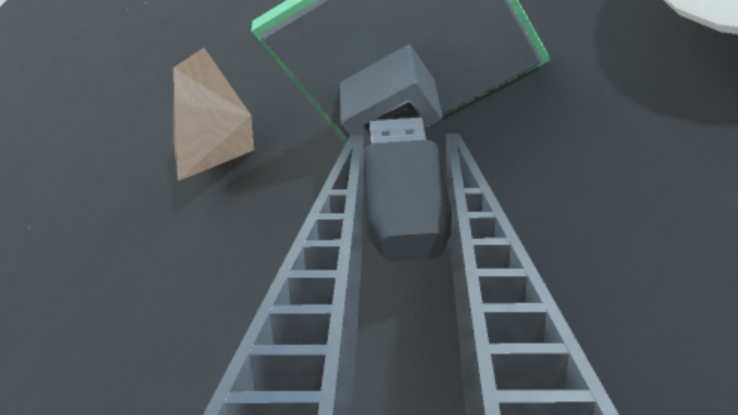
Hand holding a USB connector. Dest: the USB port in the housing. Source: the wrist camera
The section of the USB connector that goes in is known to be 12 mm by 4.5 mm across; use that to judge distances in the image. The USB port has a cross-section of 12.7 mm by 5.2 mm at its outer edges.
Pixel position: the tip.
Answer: x=395, y=126

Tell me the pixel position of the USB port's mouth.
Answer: x=391, y=121

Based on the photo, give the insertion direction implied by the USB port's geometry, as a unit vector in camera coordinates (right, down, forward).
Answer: [-0.06, -0.60, 0.80]

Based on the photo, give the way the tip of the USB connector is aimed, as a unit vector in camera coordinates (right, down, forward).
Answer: [-0.06, -0.55, 0.83]

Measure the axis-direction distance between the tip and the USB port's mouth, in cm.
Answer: 0.30

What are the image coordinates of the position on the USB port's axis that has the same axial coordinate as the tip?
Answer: x=392, y=128

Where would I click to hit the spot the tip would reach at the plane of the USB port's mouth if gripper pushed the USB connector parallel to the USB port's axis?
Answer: x=395, y=119

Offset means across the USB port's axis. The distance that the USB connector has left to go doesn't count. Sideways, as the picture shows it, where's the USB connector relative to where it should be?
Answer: Too far right

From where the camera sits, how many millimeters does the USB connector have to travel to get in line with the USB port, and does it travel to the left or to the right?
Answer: 0.8 mm, to the left

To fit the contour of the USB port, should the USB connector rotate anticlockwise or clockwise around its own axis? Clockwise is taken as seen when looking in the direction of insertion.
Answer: Anticlockwise

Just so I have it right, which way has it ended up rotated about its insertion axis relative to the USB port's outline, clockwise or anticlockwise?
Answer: Clockwise

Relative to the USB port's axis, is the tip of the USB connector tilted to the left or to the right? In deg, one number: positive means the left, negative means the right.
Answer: 0

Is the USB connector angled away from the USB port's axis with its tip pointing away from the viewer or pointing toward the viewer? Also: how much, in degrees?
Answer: 3° away

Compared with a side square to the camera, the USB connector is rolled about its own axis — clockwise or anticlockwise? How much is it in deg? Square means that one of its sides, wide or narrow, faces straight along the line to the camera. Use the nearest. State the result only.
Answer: 5° clockwise

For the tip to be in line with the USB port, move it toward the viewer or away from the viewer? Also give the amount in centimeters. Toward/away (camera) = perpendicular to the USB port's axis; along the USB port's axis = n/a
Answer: 0.04 cm away
